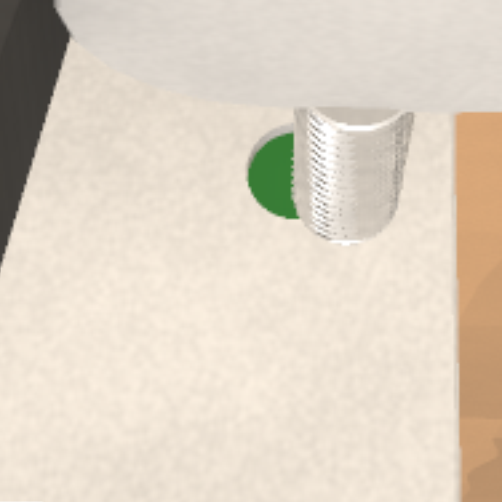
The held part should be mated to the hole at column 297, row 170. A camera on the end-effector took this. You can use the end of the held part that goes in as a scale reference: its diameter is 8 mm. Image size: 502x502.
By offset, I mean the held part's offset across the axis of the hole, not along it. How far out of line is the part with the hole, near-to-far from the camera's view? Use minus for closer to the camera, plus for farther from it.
-7 mm
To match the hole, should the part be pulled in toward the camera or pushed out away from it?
Pushed out
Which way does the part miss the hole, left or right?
right
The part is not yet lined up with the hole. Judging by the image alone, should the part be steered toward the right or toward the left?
Toward the left
